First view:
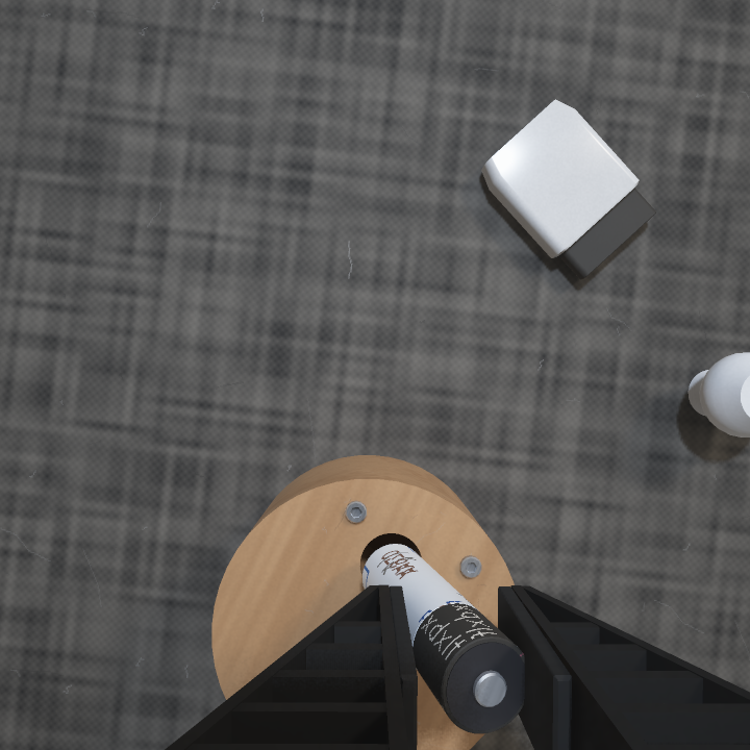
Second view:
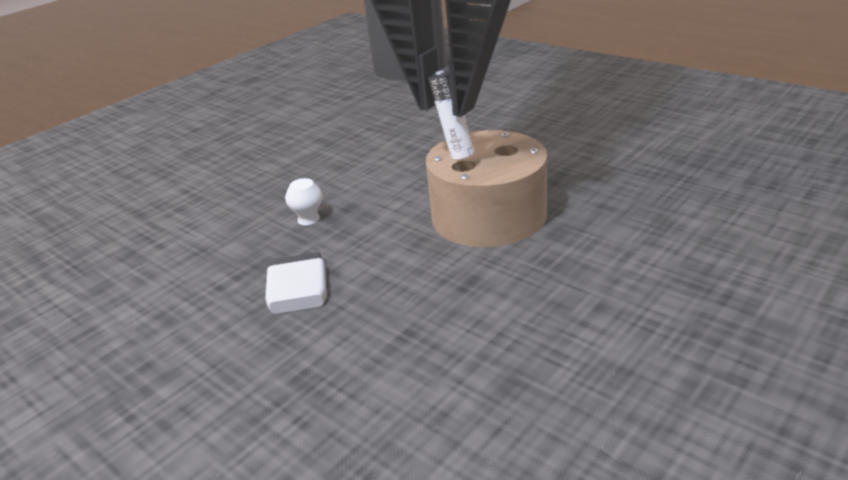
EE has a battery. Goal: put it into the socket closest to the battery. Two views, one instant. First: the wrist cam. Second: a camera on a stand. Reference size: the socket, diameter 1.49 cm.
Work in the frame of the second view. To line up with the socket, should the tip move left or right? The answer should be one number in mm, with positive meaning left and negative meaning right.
0.0
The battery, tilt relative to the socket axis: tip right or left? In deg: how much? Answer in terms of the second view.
Right, 11°
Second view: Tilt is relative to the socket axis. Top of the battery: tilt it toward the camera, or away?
Toward
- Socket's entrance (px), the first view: (391, 564)
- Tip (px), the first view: (392, 574)
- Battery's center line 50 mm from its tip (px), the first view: (487, 686)
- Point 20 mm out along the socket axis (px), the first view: (395, 594)
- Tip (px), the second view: (463, 154)
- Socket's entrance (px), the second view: (463, 166)
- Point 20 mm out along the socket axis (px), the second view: (461, 135)
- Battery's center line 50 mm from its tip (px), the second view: (440, 74)
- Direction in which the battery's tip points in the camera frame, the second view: [0.28, 0.87, 0.40]
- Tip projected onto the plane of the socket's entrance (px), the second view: (463, 165)
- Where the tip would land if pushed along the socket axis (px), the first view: (391, 564)
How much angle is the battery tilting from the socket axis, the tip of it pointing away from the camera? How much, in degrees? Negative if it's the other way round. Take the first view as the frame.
-2
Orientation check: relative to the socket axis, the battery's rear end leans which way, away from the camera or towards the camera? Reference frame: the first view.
Away
